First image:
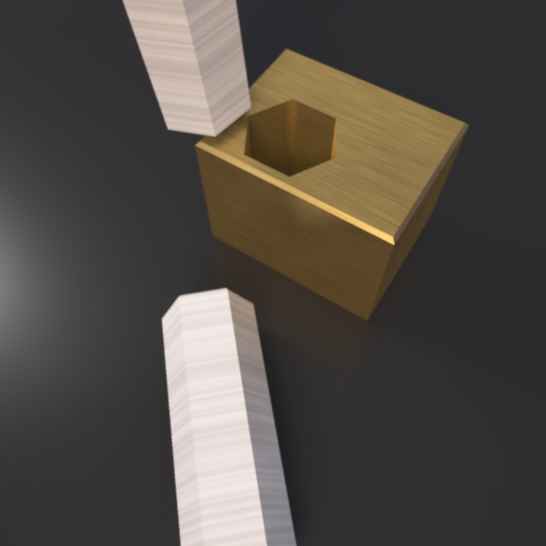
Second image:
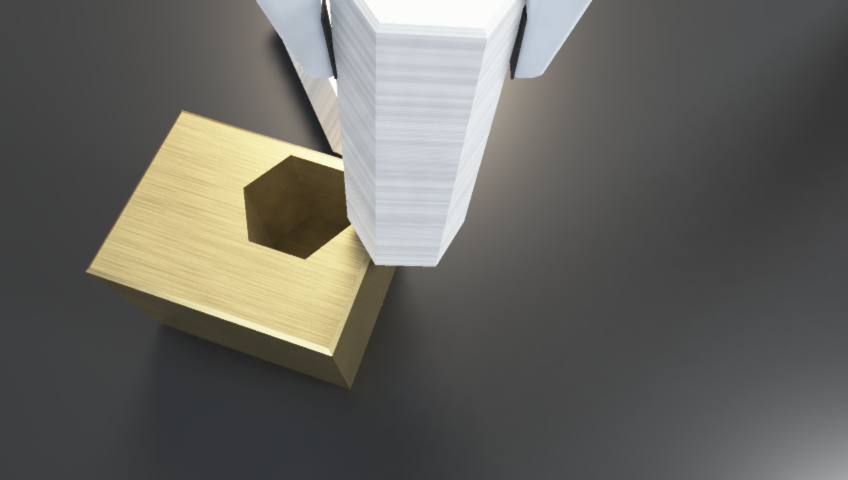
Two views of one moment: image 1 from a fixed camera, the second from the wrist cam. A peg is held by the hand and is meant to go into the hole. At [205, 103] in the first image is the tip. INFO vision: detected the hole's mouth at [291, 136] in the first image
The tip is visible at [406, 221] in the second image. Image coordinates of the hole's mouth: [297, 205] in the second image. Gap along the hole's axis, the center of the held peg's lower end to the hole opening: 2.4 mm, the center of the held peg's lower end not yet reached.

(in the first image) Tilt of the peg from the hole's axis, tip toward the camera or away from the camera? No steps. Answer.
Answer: away
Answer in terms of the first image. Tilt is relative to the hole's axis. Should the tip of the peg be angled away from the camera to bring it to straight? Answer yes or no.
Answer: no
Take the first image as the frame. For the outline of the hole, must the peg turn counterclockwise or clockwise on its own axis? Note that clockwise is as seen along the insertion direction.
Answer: clockwise
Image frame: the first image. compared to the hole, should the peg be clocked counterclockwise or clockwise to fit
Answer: clockwise
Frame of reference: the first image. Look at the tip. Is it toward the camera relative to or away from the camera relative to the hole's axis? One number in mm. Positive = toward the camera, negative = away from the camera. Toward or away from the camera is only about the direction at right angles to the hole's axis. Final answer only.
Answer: -18.2
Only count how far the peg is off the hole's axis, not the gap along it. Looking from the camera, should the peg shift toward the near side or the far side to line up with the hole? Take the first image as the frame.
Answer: Near side
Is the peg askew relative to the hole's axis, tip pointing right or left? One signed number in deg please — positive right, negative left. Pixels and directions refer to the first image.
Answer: 3.6
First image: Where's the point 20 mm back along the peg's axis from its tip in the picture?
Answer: [195, 63]
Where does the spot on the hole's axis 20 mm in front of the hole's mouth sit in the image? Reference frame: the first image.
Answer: [292, 96]
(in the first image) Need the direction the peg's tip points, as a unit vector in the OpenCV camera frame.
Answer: [0.07, 0.45, 0.89]
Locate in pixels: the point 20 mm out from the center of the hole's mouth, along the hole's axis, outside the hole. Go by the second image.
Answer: [286, 176]
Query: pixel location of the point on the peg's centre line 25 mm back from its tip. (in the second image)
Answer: [409, 182]
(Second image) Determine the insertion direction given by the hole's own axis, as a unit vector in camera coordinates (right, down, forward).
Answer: [-0.02, 0.39, 0.92]
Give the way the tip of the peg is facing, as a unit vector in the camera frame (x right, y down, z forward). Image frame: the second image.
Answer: [-0.07, 0.44, 0.90]
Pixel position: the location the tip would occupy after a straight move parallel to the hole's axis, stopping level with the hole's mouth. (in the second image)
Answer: [406, 224]
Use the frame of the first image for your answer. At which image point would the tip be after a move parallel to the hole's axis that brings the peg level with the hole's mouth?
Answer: [205, 107]
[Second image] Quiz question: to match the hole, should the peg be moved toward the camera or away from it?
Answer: Away from it
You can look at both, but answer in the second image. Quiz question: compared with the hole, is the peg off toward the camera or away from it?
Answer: Toward it
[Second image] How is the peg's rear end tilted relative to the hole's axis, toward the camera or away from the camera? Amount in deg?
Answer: away, 2.4°
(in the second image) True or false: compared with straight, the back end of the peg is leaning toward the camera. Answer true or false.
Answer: false
